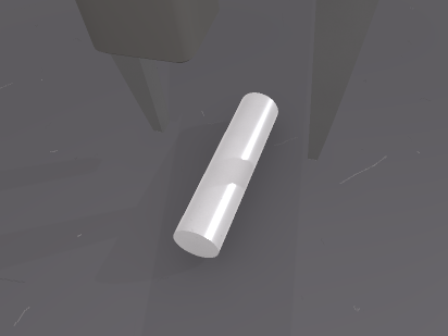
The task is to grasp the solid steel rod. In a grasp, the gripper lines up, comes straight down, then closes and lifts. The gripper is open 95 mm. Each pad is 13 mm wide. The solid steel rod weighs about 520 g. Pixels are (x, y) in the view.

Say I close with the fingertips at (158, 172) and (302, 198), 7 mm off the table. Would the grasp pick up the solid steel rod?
Yes
